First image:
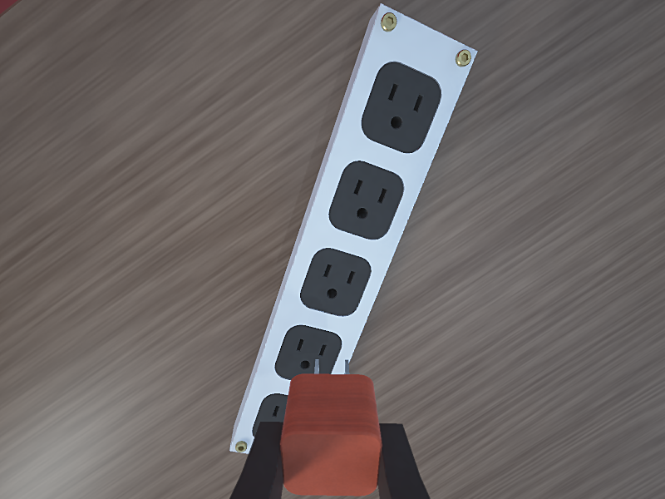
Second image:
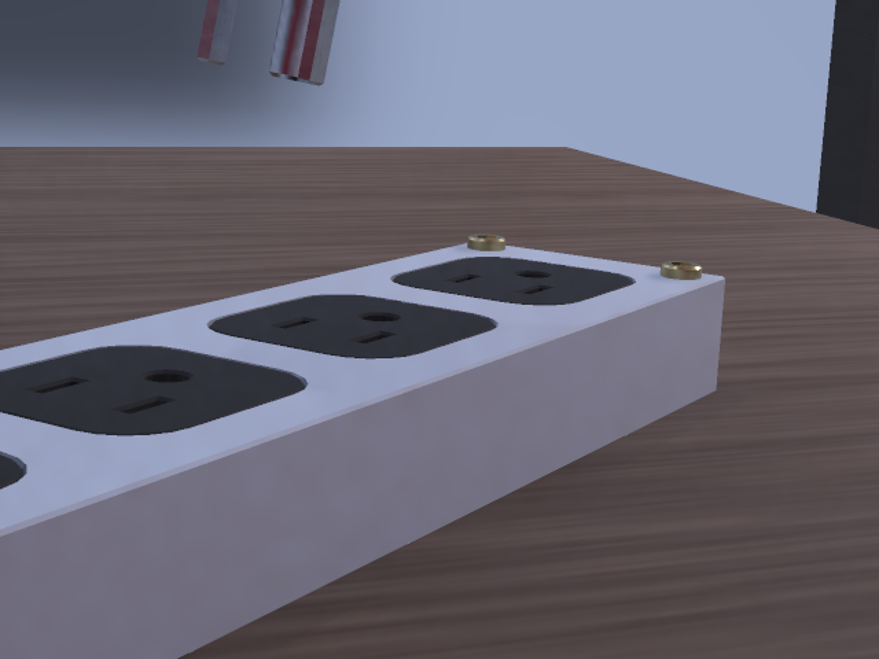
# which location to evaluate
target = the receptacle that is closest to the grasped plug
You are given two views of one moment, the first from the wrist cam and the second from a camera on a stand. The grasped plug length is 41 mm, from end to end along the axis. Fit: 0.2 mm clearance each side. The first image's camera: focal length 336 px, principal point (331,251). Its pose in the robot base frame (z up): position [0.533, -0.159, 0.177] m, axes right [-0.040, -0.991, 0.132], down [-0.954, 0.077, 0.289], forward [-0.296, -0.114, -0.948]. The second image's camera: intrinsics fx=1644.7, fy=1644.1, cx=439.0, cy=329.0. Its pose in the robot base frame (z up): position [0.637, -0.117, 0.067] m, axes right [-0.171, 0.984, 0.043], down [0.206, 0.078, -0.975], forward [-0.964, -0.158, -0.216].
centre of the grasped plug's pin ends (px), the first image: (331,373)
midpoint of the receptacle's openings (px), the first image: (308,355)
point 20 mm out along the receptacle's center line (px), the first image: (311,380)
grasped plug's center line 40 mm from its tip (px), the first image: (330,463)
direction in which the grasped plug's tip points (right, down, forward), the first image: [0.01, -0.40, 0.92]
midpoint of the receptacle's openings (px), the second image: (355,323)
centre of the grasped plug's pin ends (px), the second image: (273,76)
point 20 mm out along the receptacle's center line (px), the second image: (360,175)
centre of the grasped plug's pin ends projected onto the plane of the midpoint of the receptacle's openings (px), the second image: (267,337)
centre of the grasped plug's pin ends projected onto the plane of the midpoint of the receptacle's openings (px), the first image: (323,334)
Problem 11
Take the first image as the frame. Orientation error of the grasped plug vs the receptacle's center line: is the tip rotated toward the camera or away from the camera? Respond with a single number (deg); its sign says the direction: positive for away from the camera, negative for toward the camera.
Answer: -5.7
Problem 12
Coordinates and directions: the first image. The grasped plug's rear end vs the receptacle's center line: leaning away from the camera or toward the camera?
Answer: away
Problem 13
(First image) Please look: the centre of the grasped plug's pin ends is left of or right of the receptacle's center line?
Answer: right
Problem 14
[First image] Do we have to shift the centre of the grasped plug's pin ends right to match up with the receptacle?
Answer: no
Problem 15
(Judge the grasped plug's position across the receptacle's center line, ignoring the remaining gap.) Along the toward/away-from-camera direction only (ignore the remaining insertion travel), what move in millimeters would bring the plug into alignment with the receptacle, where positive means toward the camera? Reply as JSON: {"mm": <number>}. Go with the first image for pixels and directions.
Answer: {"mm": -11.4}
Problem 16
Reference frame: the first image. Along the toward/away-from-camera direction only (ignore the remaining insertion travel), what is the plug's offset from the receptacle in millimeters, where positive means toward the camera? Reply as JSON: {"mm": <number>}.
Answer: {"mm": 11.4}
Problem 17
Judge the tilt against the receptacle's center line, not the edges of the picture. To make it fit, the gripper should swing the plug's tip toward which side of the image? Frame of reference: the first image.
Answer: Left
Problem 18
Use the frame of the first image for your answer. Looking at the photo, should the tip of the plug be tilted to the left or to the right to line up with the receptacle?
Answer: To the left.
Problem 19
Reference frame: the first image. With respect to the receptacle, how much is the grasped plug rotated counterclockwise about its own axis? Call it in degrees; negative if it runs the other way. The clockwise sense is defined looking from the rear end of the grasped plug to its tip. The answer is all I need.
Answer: 19.6
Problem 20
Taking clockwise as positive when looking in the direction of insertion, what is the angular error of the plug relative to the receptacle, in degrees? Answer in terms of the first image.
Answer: -19.6°
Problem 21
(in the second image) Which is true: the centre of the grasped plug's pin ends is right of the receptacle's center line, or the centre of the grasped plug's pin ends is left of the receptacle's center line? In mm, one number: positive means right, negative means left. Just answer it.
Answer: -11.4
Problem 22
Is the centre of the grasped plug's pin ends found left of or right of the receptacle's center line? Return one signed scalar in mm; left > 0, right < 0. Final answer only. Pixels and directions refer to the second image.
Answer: 11.4
